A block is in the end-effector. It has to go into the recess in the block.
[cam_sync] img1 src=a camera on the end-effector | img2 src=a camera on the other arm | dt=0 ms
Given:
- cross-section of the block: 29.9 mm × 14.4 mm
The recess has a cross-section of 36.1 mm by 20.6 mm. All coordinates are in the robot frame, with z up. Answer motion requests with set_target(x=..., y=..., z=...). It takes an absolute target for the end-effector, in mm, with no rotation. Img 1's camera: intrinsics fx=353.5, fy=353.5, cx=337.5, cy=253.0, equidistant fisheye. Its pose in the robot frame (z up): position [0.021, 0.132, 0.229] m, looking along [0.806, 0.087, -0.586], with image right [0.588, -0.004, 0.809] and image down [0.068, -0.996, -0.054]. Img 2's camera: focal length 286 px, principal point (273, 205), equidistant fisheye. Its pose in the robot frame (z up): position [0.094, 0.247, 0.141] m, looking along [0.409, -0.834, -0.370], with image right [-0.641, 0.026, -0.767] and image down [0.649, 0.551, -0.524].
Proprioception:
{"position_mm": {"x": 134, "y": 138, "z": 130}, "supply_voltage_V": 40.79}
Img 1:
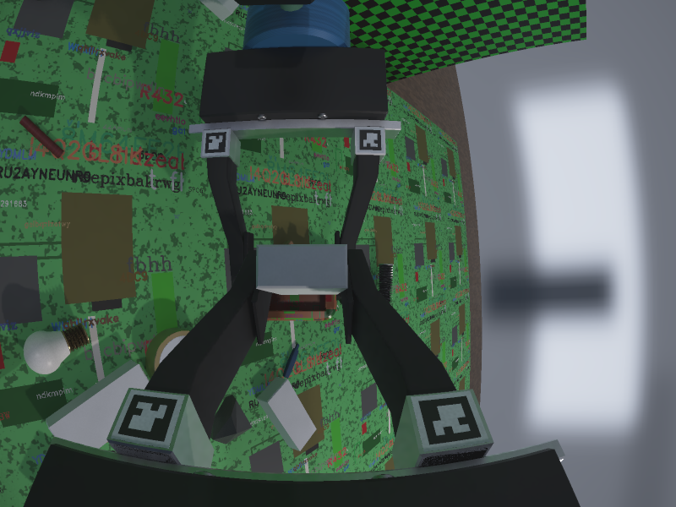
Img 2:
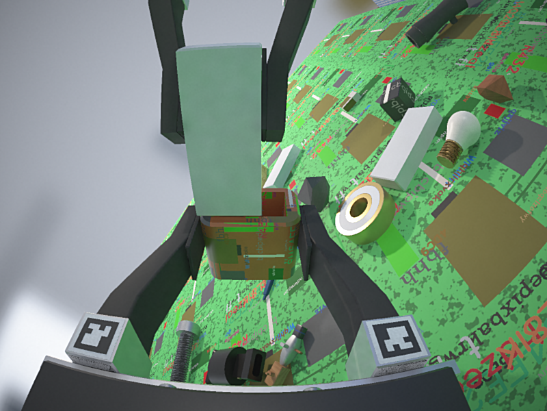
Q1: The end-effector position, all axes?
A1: {"x": 134, "y": 138, "z": 130}

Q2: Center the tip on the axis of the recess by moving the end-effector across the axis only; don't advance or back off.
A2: set_target(x=128, y=132, z=123)
